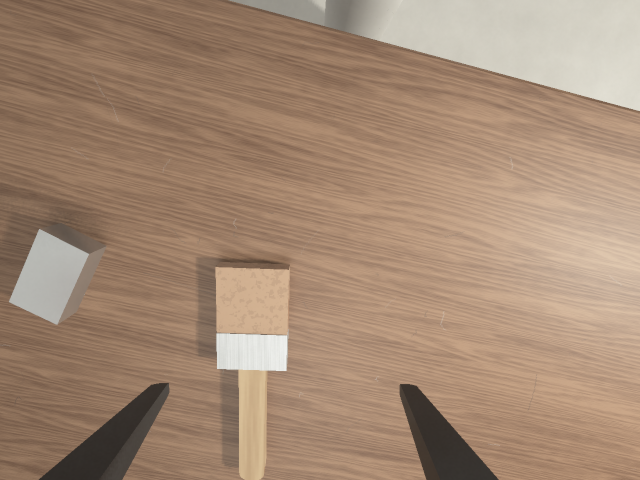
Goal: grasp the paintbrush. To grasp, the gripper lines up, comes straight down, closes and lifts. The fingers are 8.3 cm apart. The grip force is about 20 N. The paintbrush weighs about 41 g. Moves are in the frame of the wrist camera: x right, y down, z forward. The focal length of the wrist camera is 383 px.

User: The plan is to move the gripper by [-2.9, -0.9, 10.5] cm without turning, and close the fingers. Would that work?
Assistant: No.

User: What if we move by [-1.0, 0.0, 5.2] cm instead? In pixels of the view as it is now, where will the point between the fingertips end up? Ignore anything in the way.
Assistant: [275, 347]

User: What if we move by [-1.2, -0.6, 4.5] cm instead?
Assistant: [268, 338]

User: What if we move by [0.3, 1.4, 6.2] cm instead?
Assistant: [301, 368]

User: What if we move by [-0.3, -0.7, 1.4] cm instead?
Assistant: [279, 356]

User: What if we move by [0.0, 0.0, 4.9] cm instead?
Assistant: [294, 349]

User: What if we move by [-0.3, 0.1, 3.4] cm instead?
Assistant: [284, 361]

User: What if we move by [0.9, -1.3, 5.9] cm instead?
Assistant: [313, 319]

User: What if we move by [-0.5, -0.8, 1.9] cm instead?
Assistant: [276, 350]
